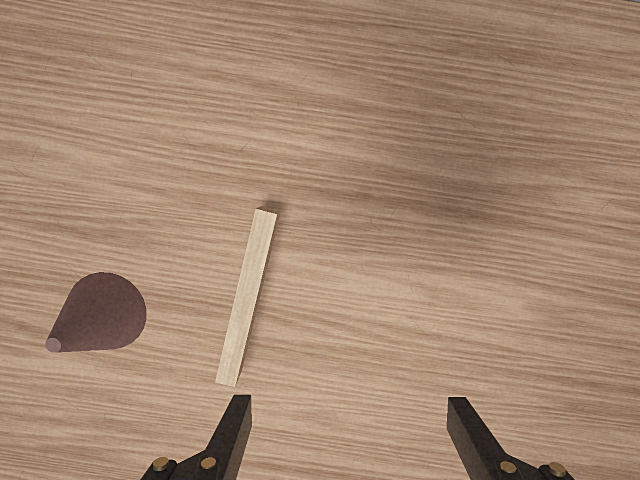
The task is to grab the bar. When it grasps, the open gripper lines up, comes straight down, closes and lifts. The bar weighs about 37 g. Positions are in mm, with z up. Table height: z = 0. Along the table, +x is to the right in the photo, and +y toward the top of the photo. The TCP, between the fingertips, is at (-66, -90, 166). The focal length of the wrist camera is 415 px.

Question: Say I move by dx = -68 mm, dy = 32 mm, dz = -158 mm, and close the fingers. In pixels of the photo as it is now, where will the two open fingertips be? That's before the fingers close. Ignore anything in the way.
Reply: (200, 260) and (305, 260)

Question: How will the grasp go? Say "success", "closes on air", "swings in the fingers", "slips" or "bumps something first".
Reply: success
